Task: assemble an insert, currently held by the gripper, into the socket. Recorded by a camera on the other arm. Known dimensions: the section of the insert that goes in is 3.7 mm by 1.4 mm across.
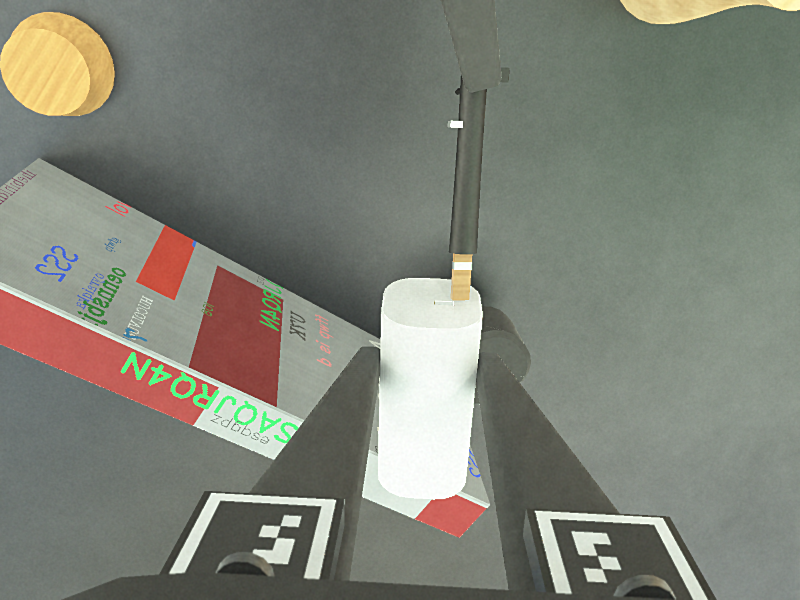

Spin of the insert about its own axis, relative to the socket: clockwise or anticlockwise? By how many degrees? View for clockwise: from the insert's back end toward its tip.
Anticlockwise, 14°
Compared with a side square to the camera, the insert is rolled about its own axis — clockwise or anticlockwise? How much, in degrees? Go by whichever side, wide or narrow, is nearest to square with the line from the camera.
Anticlockwise, 18°
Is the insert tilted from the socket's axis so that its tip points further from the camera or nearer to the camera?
Nearer
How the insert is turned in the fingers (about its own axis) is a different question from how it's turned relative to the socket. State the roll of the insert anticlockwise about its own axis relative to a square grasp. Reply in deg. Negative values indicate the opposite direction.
14
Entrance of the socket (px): x=444, y=302
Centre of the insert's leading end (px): x=459, y=299
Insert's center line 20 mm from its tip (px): x=466, y=202
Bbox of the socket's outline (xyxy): [434, 300, 453, 305]
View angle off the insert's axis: 76°
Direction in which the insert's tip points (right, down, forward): [-0.04, 0.97, 0.25]
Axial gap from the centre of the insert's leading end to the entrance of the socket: 1.0 mm
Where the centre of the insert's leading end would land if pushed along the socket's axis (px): x=459, y=303
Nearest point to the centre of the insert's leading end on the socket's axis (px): x=444, y=298
